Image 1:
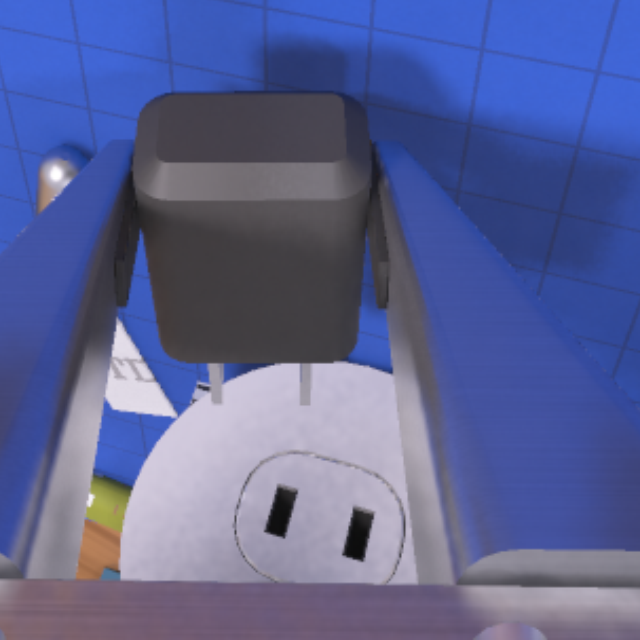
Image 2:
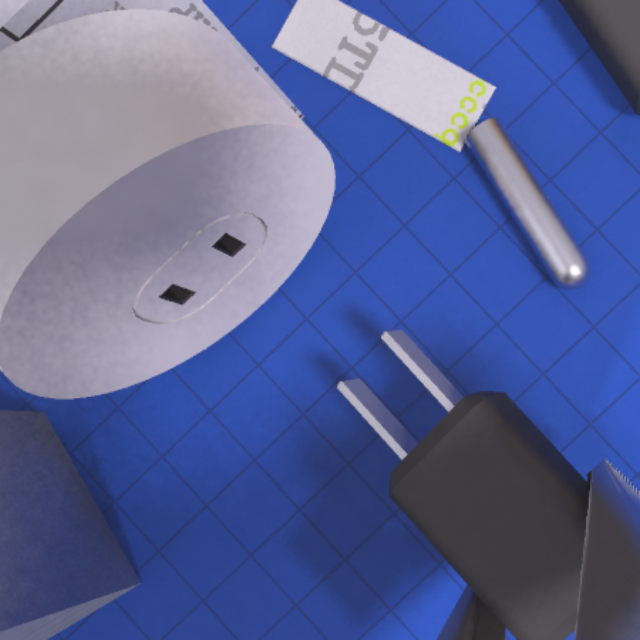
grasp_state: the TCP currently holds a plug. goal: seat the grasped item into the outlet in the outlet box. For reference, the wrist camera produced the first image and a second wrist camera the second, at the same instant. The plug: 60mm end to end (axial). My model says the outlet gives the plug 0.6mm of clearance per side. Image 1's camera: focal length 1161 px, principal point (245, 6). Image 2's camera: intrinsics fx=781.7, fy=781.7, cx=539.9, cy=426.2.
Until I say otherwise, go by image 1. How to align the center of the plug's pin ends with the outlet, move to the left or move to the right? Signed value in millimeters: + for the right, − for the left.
9
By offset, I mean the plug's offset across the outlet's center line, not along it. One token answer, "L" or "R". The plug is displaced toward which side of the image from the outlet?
L
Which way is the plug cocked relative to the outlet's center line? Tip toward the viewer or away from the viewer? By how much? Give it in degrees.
Away, 2 degrees
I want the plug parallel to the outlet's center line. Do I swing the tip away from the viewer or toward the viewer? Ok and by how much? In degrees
Toward, 2 degrees
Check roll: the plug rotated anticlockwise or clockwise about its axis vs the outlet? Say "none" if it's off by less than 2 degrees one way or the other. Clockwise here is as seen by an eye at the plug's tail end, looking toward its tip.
Anticlockwise
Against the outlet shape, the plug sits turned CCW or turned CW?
CCW
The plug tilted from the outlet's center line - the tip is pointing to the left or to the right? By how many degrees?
Right, 1 degree
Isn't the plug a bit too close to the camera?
No
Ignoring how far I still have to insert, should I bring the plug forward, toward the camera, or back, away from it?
I should bring it forward.
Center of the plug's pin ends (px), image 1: (261, 385)
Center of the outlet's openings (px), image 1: (319, 521)
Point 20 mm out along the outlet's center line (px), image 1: (323, 463)
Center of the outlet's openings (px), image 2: (203, 270)
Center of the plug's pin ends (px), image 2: (368, 357)
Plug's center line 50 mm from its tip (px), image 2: (557, 565)
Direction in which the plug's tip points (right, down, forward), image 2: [-0.67, -0.73, 0.08]
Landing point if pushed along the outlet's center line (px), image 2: (256, 234)
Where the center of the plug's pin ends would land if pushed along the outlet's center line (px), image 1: (262, 480)
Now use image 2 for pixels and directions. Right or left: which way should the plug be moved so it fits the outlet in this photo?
left
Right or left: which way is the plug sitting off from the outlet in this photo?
right
